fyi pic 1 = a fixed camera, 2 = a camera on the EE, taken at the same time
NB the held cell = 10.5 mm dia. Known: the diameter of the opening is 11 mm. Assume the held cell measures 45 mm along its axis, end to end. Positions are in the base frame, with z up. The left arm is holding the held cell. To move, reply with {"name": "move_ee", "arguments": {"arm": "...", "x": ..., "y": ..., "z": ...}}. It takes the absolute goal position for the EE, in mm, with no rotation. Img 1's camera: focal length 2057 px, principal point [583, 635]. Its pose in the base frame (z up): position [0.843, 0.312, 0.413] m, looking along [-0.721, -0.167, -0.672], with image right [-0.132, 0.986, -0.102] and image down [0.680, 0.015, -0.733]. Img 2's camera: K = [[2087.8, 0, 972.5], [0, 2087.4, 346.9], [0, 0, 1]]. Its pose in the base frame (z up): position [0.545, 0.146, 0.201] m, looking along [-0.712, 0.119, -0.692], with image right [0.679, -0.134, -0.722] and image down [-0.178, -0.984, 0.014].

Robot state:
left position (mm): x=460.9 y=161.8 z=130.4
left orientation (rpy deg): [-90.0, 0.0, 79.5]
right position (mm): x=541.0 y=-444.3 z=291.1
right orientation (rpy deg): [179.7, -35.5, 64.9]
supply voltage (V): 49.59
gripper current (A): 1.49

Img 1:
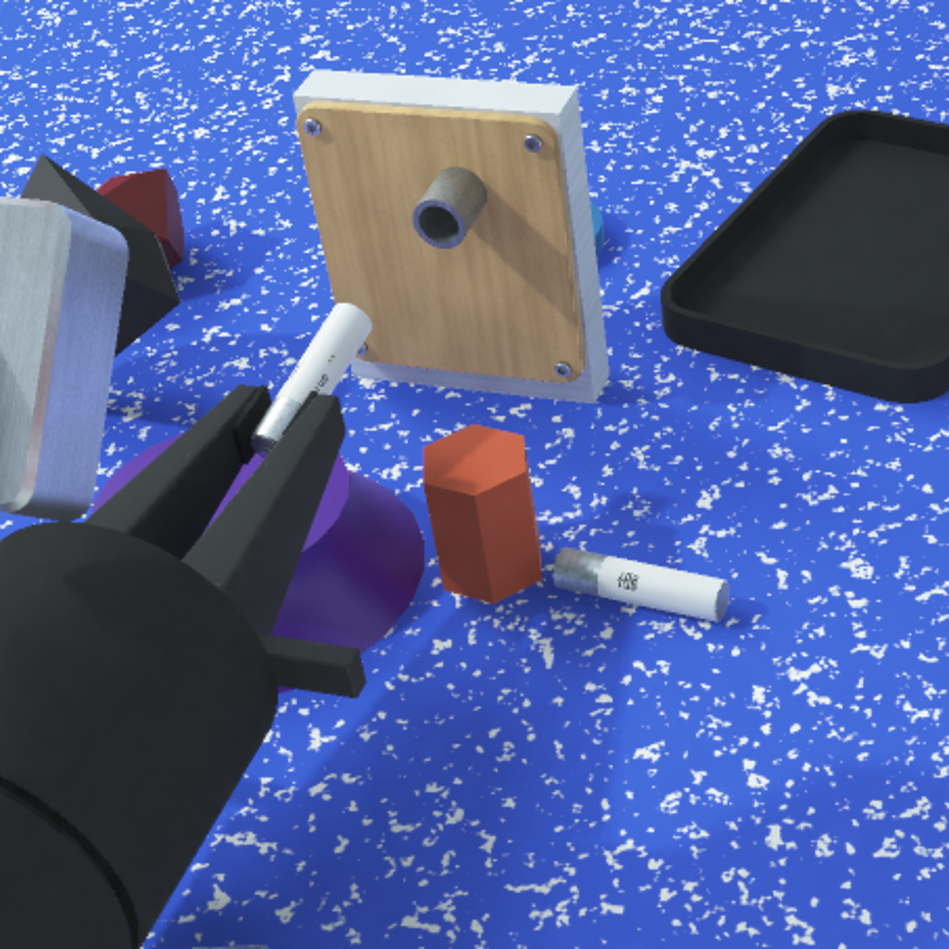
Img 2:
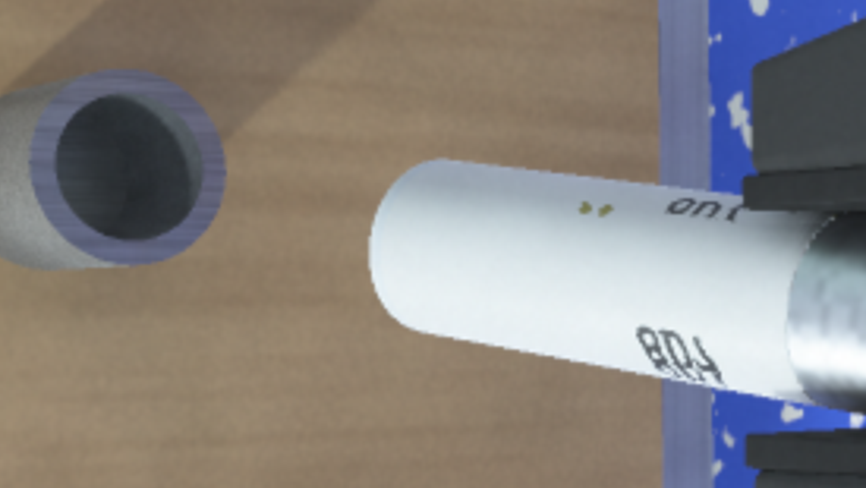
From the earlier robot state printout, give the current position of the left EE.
x=460.9 y=161.8 z=130.4
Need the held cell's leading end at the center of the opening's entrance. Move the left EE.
{"name": "move_ee", "arguments": {"arm": "left", "x": 421.9, "y": 176.2, "z": 132.2}}
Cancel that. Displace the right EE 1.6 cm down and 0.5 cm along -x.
{"name": "move_ee", "arguments": {"arm": "right", "x": 536.0, "y": -444.3, "z": 275.1}}
